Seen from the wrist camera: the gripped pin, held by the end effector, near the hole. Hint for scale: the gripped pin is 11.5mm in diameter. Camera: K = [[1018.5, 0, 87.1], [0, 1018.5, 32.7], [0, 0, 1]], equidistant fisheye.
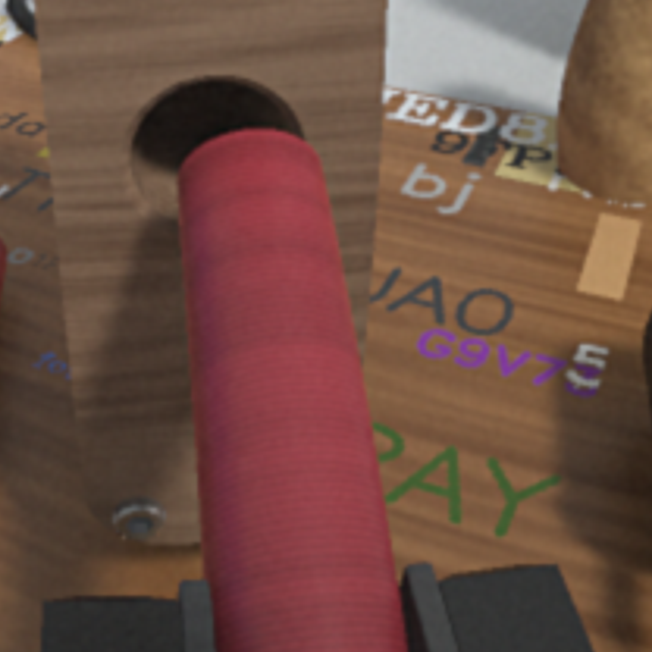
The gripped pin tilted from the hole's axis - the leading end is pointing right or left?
Right
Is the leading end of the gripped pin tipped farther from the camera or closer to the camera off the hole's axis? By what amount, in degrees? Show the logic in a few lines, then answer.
If it were straight, the gripped pin would be seen about 31° from end-on
It's seen about 50° from end-on
Its tail end leans 50 - 31 = 19° farther from the camera, so its leading end points closer to the camera
Answer: Closer, 19°
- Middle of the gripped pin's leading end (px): (249, 180)
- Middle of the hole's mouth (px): (213, 160)
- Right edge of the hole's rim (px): (294, 139)
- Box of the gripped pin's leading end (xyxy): [176, 129, 322, 226]
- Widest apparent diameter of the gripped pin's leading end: 147 px
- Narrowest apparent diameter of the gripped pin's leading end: 94 px
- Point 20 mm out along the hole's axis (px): (246, 308)
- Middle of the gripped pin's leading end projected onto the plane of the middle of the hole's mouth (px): (243, 157)
